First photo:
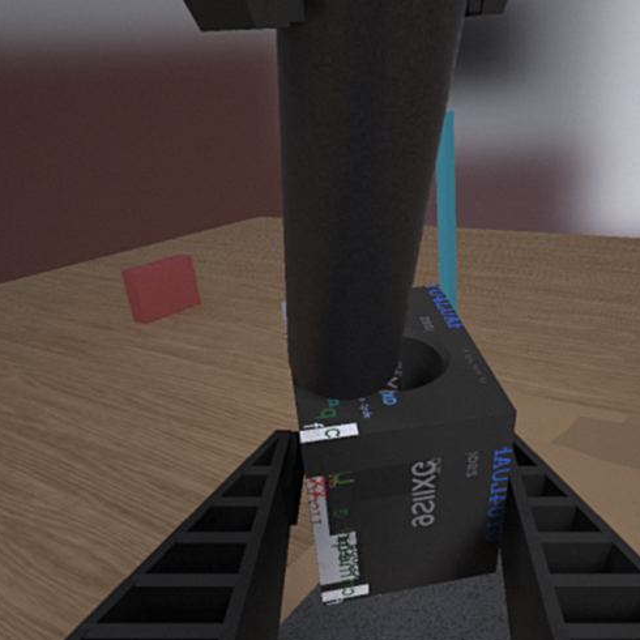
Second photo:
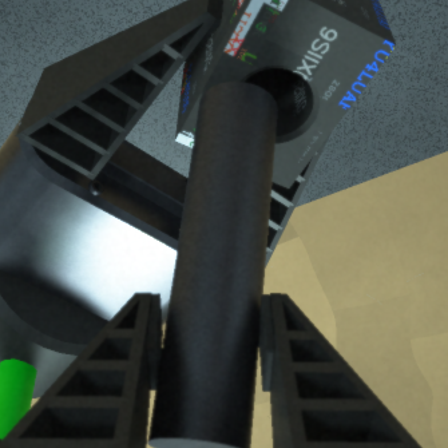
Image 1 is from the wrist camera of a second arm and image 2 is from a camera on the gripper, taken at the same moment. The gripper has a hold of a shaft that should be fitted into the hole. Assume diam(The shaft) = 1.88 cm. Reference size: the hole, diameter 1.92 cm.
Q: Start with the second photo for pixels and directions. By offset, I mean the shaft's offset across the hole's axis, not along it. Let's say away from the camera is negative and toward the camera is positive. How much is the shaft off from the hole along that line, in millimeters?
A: +2 mm
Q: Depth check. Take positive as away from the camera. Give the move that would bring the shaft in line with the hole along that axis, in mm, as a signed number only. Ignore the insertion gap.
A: +2
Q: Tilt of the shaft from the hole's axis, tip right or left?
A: right
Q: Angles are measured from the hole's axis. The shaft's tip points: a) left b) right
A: b
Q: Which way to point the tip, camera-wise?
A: Away from the camera.
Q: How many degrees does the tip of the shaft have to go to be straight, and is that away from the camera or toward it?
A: 17.9°, away from the camera
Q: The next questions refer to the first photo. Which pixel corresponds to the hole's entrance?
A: (389, 356)
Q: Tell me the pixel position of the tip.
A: (343, 355)
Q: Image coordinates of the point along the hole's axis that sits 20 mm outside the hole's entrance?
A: (386, 251)
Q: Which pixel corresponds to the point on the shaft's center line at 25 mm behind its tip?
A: (352, 239)
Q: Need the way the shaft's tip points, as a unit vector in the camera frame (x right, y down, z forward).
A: [-0.11, 0.59, 0.80]
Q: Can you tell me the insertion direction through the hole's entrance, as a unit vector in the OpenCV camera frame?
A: [0.01, 0.81, 0.59]
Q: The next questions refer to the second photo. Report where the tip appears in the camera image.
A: (238, 109)
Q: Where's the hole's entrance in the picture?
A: (274, 106)
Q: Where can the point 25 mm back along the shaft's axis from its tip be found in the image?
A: (227, 197)
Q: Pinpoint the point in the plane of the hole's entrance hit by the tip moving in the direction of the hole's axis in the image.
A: (238, 101)
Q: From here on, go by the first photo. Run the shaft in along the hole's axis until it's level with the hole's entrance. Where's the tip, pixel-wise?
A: (344, 371)
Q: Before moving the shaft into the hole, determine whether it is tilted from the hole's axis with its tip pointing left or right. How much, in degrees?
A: 6.3° left
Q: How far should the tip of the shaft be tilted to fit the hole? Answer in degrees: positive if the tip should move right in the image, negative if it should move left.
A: +6.3°
